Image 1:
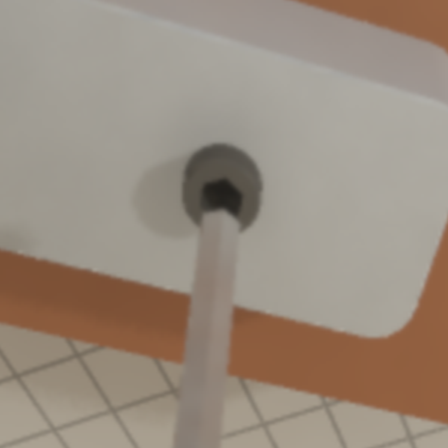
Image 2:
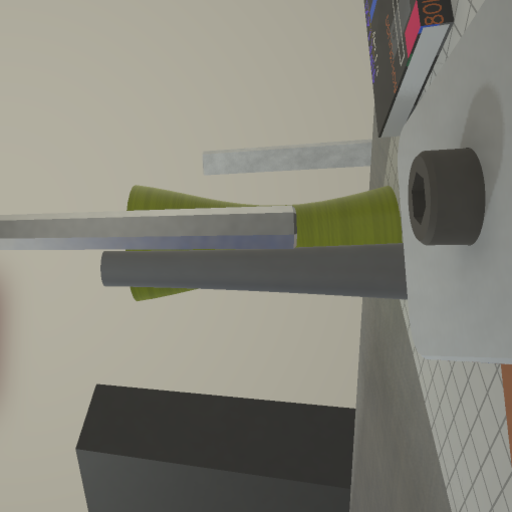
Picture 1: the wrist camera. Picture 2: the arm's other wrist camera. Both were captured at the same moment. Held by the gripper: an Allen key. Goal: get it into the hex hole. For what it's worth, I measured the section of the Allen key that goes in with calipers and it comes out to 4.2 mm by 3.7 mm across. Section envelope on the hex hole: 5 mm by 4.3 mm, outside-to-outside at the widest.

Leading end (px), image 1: [219, 228]
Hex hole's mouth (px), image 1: [221, 200]
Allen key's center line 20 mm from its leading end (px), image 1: [206, 346]
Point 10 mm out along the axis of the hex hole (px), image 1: [215, 251]
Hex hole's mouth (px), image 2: [418, 198]
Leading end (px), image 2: [295, 226]
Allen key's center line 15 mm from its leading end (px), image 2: [137, 229]
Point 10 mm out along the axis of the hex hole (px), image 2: [292, 202]
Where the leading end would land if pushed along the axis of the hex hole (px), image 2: [420, 224]
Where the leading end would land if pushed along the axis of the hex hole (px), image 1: [225, 178]
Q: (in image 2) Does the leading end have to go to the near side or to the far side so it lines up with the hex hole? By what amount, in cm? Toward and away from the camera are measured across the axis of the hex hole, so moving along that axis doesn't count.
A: 0.05 cm to the far side
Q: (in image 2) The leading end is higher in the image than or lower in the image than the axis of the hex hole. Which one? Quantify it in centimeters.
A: 0.23 cm lower
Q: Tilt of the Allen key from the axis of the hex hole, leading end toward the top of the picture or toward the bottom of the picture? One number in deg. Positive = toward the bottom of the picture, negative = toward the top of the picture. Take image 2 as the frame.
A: 0
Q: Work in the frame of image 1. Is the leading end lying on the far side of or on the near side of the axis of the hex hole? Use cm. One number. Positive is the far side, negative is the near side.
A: -0.24
